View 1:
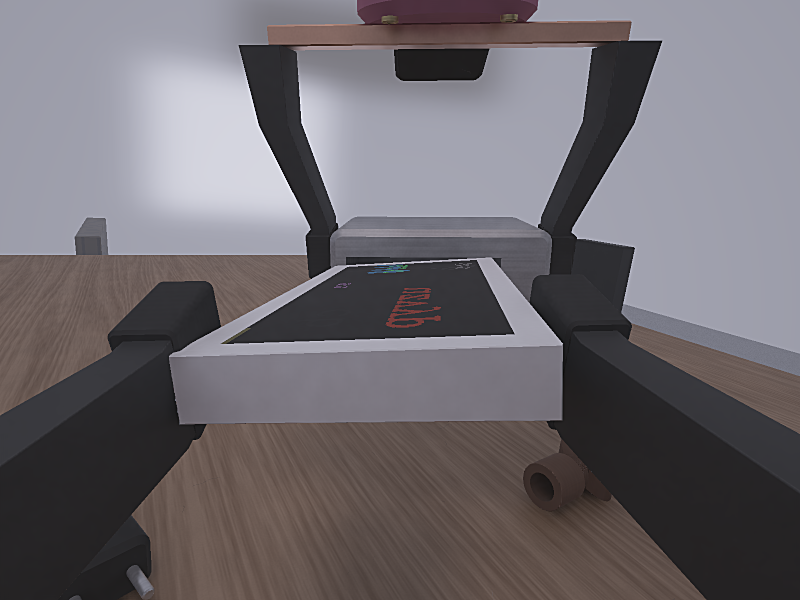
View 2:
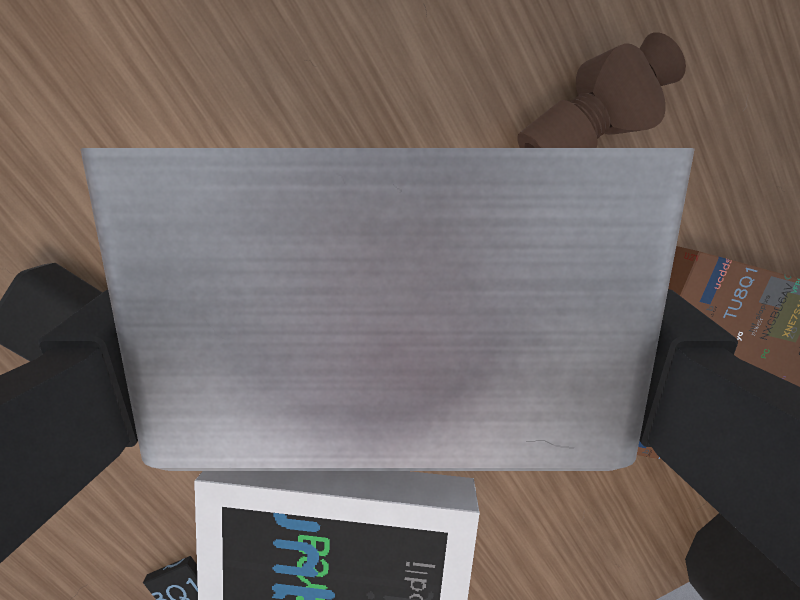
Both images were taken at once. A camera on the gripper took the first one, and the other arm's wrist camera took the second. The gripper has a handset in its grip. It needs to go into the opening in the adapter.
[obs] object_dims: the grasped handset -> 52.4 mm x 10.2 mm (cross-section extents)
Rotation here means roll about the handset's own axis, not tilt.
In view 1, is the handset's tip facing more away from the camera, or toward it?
away
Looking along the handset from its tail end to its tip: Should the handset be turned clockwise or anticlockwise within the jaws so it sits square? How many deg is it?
clockwise, 3 degrees
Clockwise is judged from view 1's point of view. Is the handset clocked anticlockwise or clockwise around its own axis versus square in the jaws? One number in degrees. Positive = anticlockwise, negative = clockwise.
3
